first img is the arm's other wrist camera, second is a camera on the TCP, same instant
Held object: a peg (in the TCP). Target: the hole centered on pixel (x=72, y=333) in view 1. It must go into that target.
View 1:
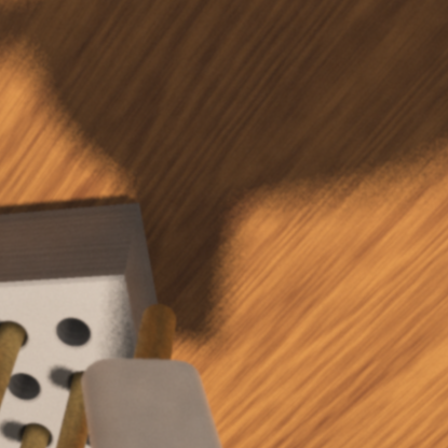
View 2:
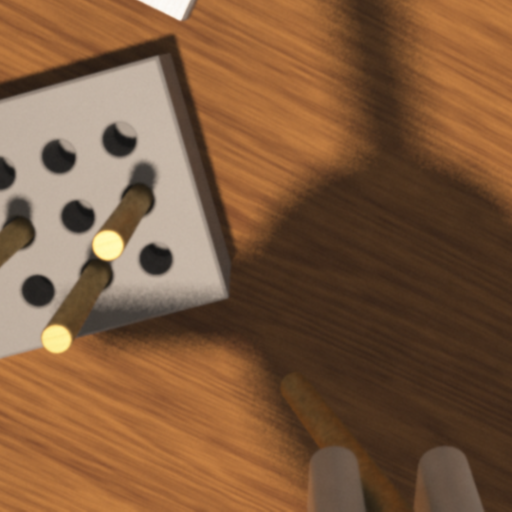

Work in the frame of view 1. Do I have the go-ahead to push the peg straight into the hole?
No. Tilt the peg's rear end 13° away from the camera, pivoting on its tip. Shift the peg 15.3 mm left and 30.9 mm away from the camera. Then slide it straight in.
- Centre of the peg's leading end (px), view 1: (159,318)
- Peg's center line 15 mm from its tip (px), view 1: (153,354)
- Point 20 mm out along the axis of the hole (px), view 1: (57,392)
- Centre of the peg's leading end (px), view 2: (294,385)
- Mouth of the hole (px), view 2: (155,259)
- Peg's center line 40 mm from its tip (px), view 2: (366,481)
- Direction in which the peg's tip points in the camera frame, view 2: [-0.22, -0.19, 0.96]
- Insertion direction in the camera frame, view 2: [0.00, -0.21, 0.98]
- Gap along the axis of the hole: 31.7 mm
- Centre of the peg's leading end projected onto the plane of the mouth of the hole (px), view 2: (286,333)
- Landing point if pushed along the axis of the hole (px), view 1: (171,227)
